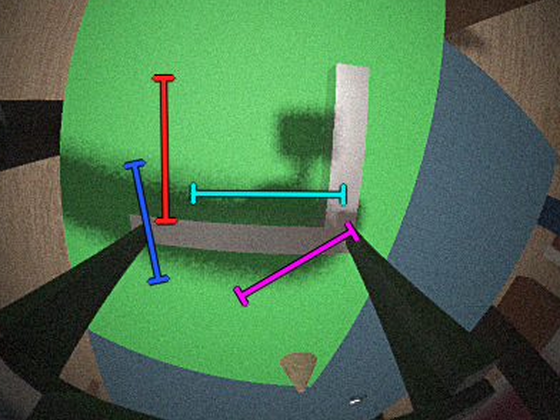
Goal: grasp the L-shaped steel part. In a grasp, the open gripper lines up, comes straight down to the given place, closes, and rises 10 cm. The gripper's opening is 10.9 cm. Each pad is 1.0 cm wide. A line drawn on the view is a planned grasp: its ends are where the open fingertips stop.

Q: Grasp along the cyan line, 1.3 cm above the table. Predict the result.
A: A finger hits the L-shaped steel part on the way in.
